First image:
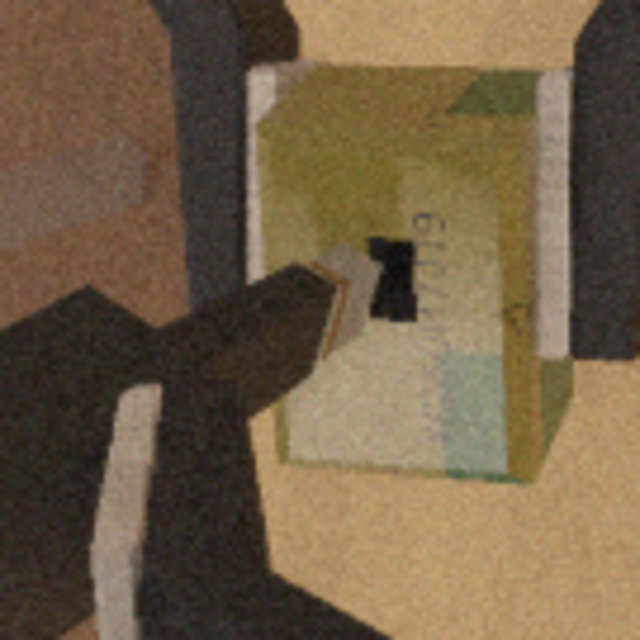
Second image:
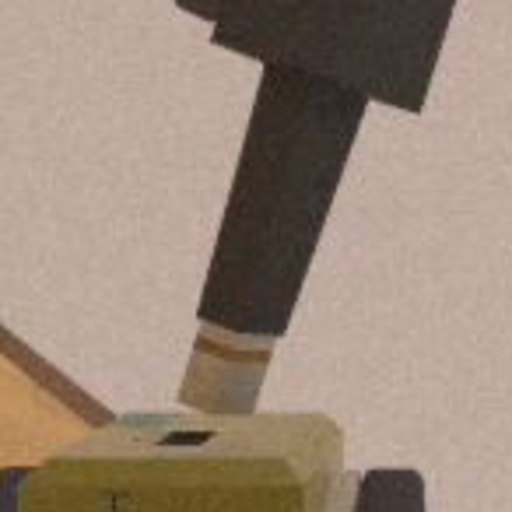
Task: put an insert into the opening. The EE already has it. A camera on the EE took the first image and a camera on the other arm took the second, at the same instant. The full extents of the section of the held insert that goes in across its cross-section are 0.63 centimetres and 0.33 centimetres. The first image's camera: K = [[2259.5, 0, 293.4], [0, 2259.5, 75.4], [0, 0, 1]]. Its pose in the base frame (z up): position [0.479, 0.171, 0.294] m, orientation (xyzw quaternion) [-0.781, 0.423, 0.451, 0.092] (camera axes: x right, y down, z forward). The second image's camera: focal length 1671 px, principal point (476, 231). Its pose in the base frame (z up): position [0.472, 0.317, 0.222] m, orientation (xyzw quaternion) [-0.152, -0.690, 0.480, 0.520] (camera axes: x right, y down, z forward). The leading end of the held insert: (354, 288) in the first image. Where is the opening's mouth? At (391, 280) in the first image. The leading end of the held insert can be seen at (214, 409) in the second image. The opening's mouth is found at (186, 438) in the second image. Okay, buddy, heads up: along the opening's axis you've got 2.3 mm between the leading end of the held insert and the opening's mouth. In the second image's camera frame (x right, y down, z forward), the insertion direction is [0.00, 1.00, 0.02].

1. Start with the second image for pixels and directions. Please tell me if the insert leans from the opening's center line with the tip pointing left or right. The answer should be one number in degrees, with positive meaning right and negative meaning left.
-18
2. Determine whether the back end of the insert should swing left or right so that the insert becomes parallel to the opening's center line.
Left
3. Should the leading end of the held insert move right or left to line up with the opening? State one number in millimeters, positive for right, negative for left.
-2.1
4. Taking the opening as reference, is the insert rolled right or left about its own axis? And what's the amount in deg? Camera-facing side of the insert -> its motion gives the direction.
21° left
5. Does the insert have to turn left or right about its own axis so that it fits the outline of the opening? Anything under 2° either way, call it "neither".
Right
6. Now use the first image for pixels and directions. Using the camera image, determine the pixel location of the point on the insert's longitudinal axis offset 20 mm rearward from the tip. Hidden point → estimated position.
(189, 388)
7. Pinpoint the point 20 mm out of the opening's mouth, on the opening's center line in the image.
(315, 387)
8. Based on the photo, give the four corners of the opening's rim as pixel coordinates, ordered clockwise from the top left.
(366, 237), (413, 239), (417, 322), (370, 320)
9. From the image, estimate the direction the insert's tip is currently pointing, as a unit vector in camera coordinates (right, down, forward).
[0.57, -0.26, 0.78]
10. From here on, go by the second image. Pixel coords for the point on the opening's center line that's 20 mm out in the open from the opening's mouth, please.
(185, 177)
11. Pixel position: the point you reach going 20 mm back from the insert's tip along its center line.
(293, 160)
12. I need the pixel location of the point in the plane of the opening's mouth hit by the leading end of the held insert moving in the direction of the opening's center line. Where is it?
(214, 438)
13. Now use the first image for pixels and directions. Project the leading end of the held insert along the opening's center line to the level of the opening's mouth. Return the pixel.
(362, 277)
